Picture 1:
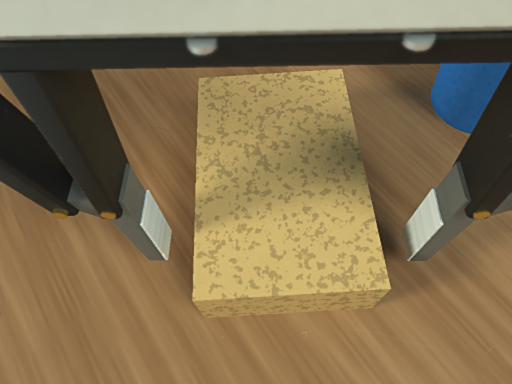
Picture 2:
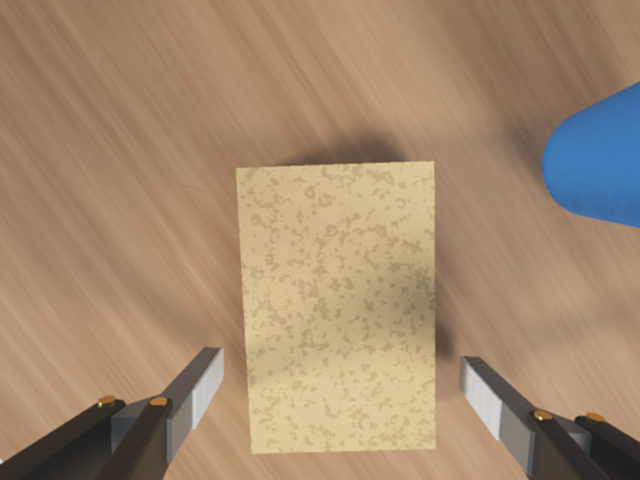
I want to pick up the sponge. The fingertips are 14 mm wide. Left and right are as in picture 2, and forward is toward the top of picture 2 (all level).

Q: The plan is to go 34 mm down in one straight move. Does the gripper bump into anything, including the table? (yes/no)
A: yes
